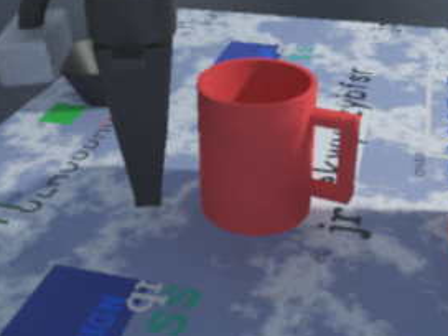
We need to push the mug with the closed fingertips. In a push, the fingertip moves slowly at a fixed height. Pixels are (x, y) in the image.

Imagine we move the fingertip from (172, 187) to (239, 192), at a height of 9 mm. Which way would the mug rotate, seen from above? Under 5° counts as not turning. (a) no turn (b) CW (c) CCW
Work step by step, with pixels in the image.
In the image, it goes mostly right.
The center of mass is at (265, 154). Projected to the push's height, it's at (264, 193).
The push's line passes through the center of mass.
Pushing right, through the center of mass, slides it with almost no turn.
Answer: a
